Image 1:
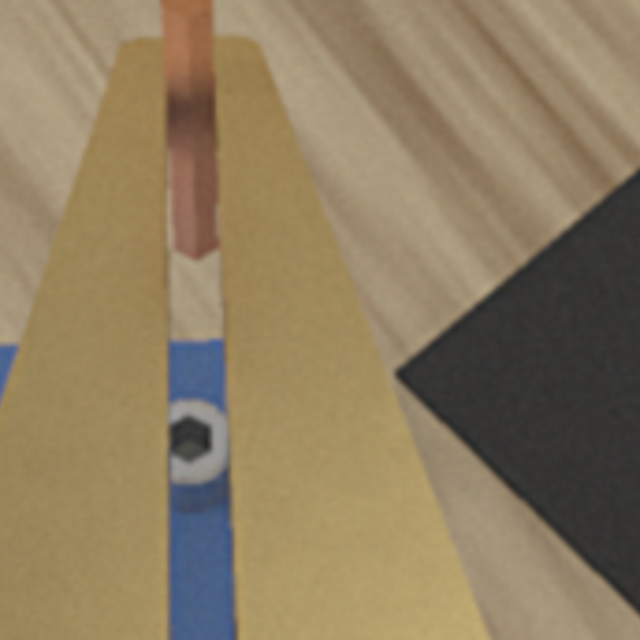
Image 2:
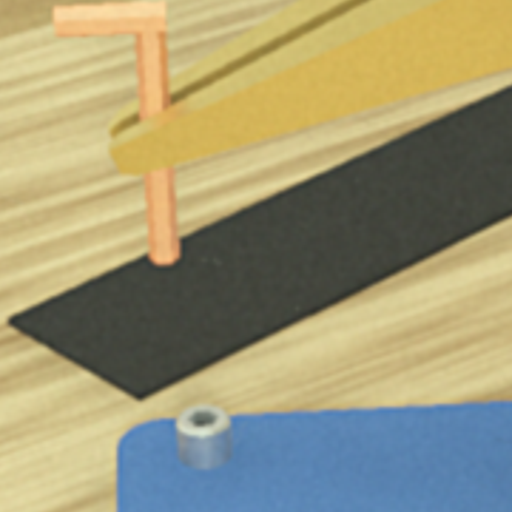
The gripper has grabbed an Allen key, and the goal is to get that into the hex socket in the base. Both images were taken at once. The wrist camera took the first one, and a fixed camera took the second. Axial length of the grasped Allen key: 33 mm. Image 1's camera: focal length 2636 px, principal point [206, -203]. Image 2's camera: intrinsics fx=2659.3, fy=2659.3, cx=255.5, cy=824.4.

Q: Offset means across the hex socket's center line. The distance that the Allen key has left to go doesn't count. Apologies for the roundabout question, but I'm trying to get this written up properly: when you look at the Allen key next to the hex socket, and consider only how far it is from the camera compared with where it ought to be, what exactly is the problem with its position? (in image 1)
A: It's too far from the camera
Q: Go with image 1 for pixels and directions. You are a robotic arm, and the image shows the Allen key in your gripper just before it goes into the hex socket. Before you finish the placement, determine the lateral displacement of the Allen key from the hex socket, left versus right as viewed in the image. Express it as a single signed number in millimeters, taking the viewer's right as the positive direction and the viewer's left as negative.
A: +0.9 mm
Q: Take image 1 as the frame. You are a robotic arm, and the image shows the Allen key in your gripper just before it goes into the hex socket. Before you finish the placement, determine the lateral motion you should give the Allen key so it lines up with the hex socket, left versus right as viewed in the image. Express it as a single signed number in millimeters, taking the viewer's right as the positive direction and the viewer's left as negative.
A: -0.9 mm
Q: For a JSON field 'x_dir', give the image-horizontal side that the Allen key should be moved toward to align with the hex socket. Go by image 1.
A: left
